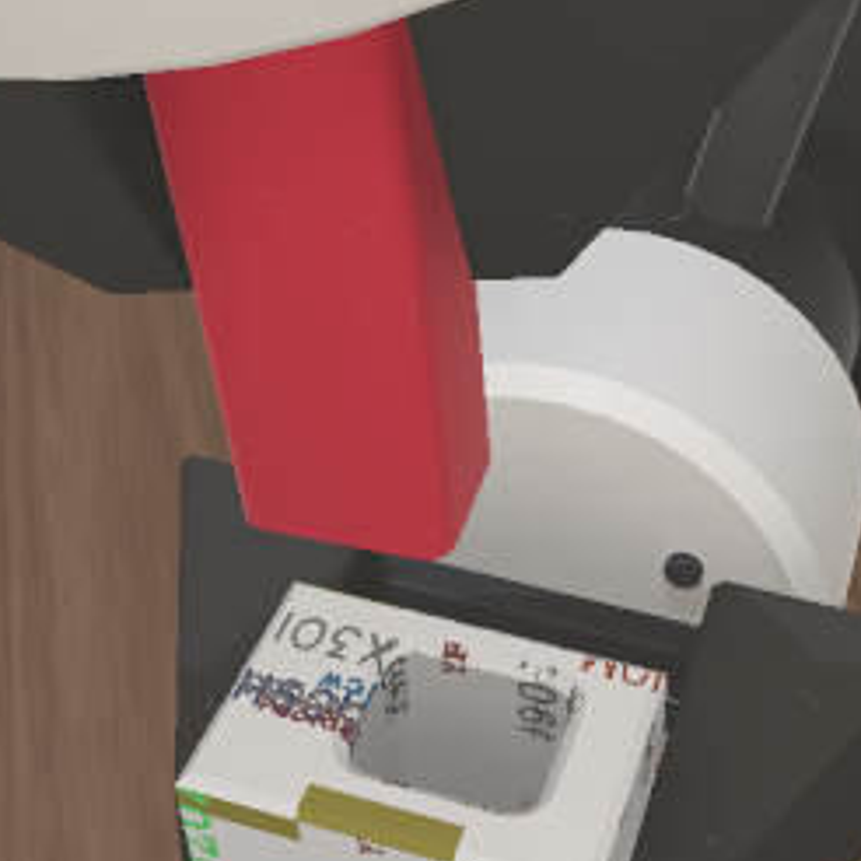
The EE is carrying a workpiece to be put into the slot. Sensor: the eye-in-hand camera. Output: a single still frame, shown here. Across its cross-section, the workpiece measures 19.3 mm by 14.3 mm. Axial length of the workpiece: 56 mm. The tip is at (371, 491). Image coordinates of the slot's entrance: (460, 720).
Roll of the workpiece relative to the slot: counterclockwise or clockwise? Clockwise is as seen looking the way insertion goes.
counterclockwise
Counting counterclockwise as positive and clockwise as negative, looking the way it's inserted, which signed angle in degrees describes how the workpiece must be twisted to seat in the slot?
-2.4°
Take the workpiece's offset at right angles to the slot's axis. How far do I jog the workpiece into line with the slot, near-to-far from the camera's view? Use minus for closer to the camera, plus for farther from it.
-1.5 mm
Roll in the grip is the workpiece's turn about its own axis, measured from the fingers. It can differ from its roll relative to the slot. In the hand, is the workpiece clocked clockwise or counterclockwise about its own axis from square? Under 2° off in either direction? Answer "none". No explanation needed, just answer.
clockwise
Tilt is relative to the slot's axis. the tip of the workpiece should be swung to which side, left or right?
left
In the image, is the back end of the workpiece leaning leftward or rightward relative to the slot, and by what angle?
Leftward, 2.3°
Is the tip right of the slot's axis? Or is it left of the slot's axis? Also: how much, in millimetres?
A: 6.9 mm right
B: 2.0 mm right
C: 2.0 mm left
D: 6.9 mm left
D
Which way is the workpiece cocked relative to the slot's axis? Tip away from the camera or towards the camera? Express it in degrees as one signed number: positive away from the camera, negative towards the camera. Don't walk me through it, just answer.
2.0
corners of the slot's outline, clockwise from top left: (395, 639), (579, 686), (532, 810), (336, 756)
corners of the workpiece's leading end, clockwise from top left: (306, 426), (485, 458), (442, 561), (252, 525)
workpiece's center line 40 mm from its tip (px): (313, 119)
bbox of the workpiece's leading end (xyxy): [252, 426, 485, 561]
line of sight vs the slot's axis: 36.7°
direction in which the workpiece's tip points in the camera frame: [0.01, 0.77, 0.64]
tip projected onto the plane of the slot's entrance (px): (391, 715)
